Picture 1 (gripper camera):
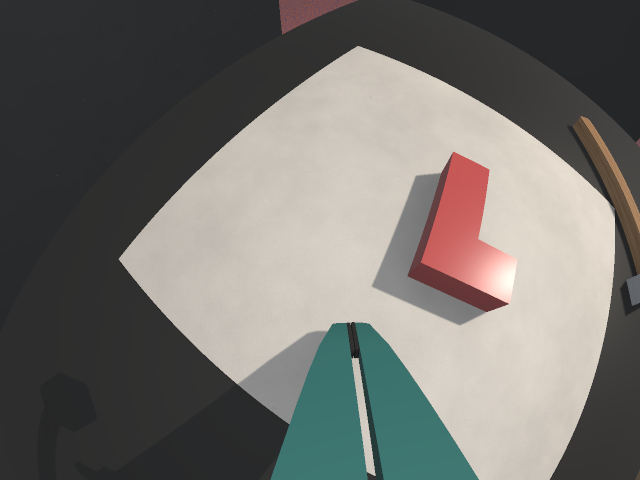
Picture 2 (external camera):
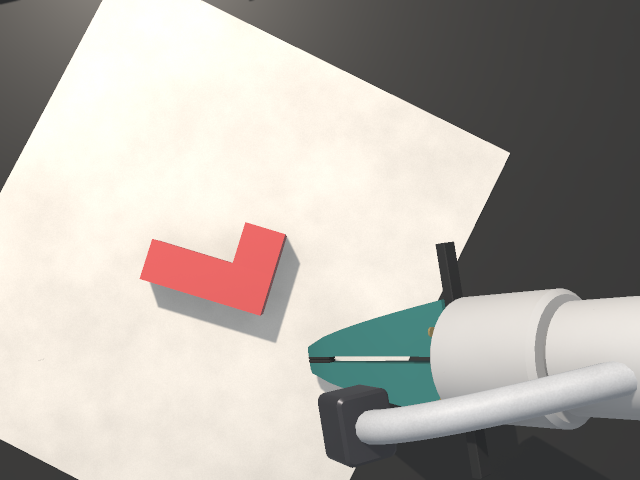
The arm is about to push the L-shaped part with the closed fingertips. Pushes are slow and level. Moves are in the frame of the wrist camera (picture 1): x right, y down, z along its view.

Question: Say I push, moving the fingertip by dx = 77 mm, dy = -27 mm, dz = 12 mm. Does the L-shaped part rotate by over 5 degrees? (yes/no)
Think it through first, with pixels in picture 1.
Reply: The push goes from (350, 326) to (482, 264).
In picture 1, it goes mostly right.
The center of mass is at (461, 233).
The push's line passes below the center of mass.
Pushing right, below the center of mass, turns it counterclockwise.
Answer: yes
